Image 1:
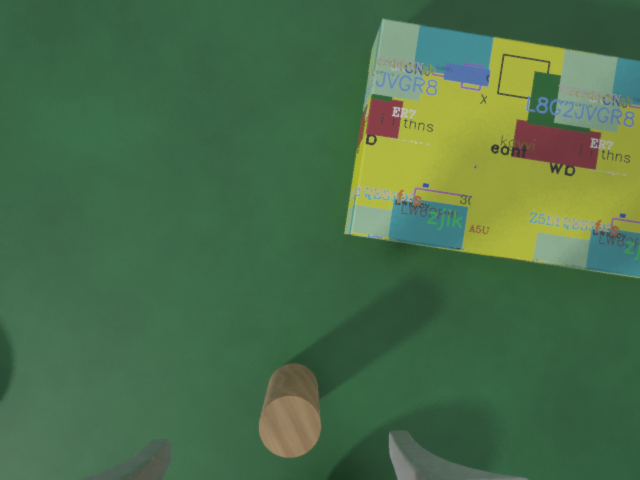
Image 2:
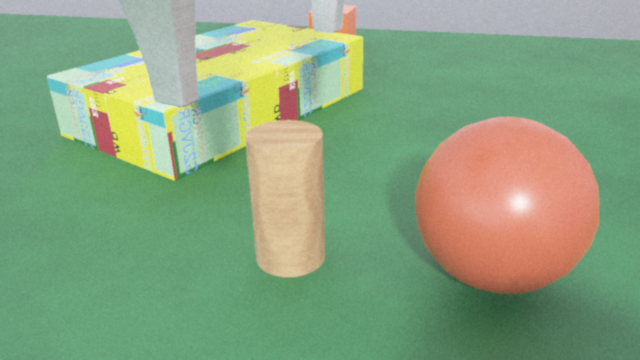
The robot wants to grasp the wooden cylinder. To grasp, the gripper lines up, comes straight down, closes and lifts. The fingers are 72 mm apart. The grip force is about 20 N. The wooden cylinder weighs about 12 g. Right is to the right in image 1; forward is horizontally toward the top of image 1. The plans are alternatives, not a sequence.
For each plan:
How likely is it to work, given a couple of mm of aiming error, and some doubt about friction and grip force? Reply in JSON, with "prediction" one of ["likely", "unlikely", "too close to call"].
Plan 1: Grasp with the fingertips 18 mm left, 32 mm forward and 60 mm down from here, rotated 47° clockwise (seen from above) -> {"prediction": "unlikely"}
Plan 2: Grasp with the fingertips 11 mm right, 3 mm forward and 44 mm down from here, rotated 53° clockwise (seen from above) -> {"prediction": "too close to call"}
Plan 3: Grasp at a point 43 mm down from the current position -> {"prediction": "likely"}
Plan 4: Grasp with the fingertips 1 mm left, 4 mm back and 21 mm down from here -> {"prediction": "unlikely"}
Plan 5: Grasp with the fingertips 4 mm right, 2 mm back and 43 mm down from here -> {"prediction": "likely"}
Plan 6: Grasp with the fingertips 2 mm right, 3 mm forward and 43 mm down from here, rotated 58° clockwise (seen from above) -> {"prediction": "likely"}
